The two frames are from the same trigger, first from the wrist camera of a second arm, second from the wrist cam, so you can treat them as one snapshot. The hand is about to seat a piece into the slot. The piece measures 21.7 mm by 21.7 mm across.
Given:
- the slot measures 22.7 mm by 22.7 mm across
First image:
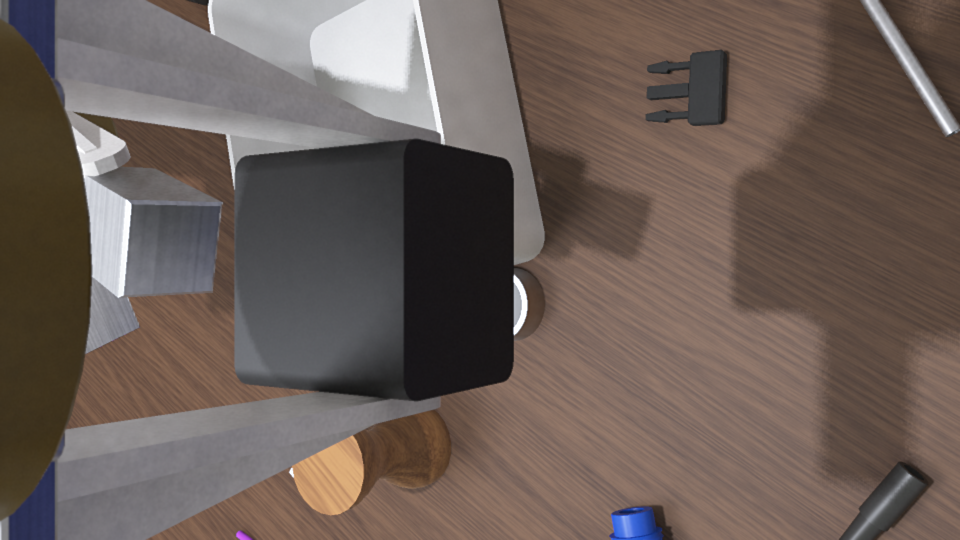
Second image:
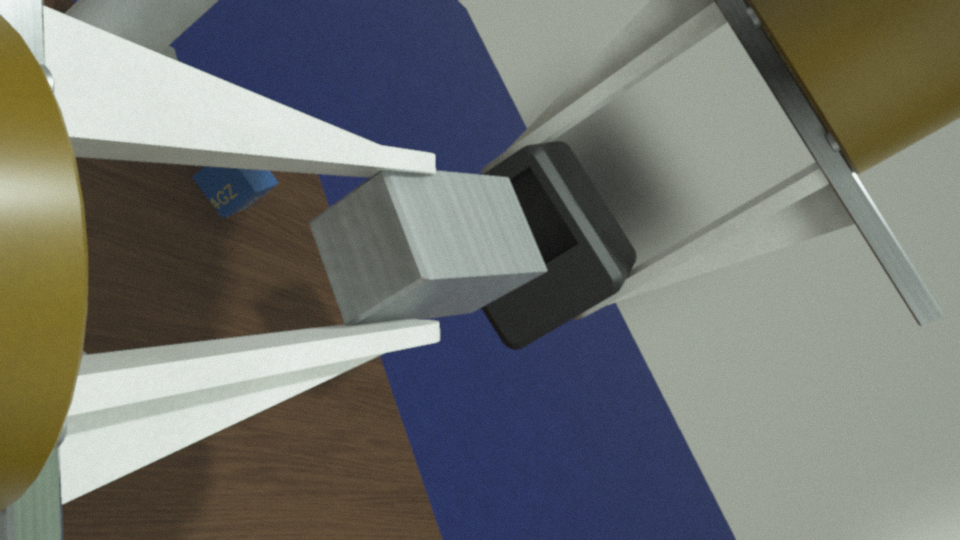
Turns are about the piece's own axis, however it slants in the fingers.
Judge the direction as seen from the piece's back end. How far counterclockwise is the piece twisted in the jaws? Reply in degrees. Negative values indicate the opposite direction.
24.8
